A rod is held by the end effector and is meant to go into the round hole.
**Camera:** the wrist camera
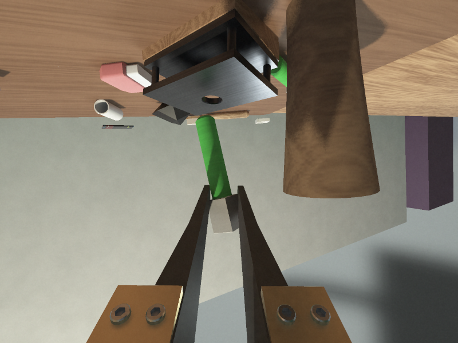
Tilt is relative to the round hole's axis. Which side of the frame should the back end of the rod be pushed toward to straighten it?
Left

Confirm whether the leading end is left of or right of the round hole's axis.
Left

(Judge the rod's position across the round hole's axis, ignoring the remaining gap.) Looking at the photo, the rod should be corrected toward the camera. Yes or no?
Yes

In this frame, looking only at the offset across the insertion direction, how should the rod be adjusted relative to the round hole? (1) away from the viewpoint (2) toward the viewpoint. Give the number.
2

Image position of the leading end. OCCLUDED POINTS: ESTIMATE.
[204, 118]

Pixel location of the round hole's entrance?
[211, 100]

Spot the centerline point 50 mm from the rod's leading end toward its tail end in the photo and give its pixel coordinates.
[219, 184]

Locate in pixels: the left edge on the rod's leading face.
[197, 119]

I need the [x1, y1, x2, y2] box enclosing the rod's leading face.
[197, 115, 211, 120]

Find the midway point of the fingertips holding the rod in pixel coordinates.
[223, 192]

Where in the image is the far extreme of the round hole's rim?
[211, 103]

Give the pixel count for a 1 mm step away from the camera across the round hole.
0.6

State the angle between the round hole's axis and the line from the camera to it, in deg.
68°

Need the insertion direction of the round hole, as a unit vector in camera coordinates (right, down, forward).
[0.02, -1.00, 0.07]

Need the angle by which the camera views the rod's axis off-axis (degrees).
71°

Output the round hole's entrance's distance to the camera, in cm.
16.2 cm

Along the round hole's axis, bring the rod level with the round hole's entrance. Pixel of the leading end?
[204, 101]
